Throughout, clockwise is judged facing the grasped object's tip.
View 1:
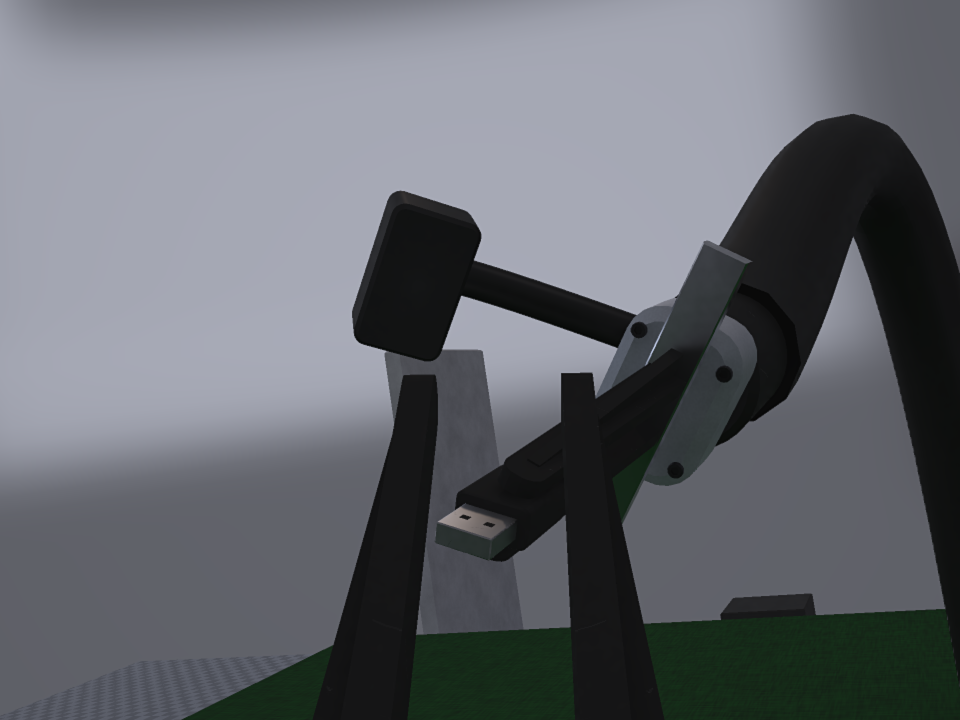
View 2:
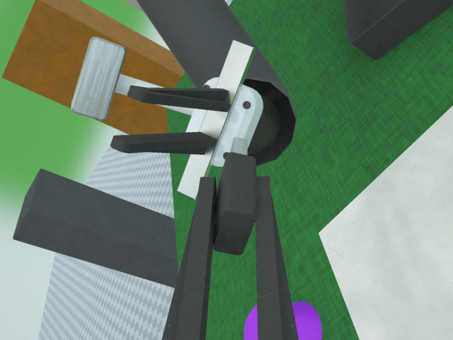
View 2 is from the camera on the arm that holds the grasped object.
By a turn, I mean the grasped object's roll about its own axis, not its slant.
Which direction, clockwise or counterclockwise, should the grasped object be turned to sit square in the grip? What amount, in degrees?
15.9 degrees clockwise
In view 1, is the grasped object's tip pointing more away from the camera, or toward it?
Toward
